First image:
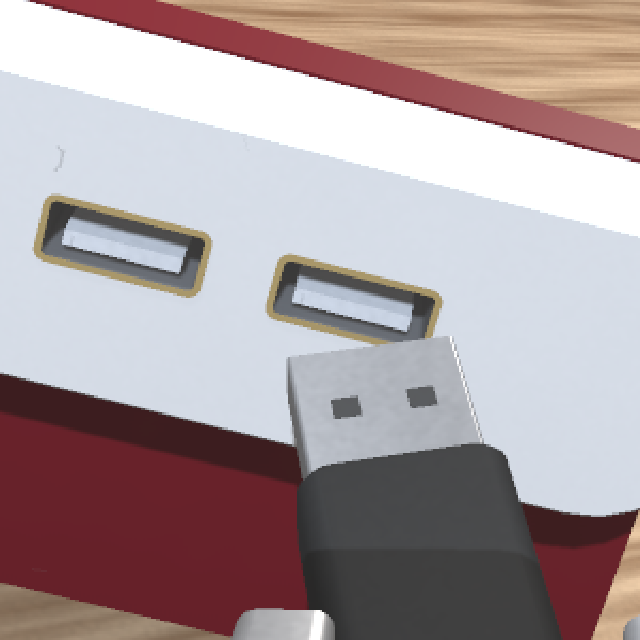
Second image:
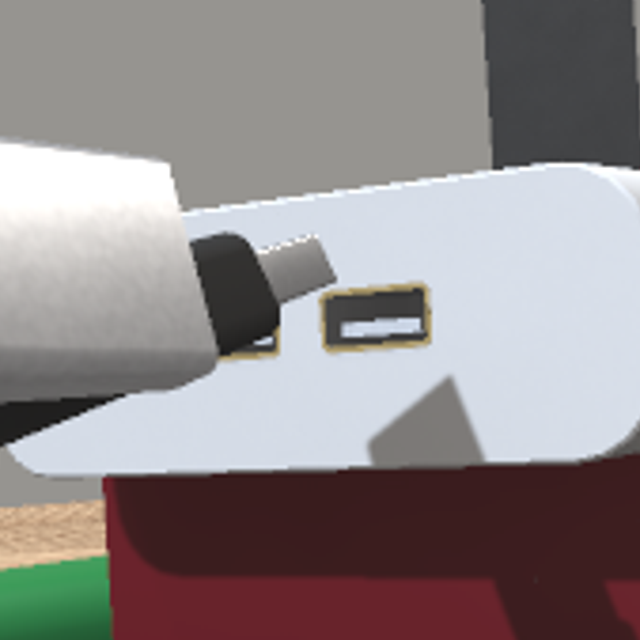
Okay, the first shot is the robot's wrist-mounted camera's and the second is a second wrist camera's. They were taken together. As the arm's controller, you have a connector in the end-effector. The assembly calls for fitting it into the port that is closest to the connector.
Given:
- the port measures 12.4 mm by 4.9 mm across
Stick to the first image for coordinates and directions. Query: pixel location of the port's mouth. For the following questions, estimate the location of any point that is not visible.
(353, 304)
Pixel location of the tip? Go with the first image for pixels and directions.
(369, 366)
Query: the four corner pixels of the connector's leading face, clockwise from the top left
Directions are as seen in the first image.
(285, 354), (452, 332), (450, 376), (287, 399)
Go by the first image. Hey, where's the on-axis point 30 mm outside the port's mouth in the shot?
(318, 531)
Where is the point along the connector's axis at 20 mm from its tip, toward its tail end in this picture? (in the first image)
(424, 593)
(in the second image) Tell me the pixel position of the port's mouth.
(374, 318)
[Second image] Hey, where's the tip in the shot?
(268, 281)
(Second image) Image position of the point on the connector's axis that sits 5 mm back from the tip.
(238, 291)
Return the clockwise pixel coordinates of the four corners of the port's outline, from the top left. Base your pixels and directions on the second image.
(323, 297), (424, 287), (427, 340), (326, 347)
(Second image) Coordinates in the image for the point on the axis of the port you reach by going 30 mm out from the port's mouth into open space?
(99, 325)
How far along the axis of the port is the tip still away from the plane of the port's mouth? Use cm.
1.42 cm
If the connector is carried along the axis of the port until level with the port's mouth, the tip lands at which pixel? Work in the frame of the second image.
(384, 282)
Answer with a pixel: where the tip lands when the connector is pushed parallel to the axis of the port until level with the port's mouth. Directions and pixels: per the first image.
(381, 273)
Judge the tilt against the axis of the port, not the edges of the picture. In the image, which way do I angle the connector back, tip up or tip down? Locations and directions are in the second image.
Tip down
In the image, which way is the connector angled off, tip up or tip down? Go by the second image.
Tip up
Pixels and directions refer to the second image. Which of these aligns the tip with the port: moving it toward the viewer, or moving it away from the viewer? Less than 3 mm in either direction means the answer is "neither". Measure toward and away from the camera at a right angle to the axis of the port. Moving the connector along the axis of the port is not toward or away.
neither
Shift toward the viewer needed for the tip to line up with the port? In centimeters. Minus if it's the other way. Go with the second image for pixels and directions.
-0.12
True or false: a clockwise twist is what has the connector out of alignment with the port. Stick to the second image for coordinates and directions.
False
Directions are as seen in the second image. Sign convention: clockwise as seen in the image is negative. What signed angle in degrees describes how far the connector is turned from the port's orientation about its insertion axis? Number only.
15.2
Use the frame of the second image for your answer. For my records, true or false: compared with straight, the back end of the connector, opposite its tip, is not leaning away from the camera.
True
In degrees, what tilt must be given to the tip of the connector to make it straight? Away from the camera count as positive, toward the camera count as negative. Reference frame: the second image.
-18.0°
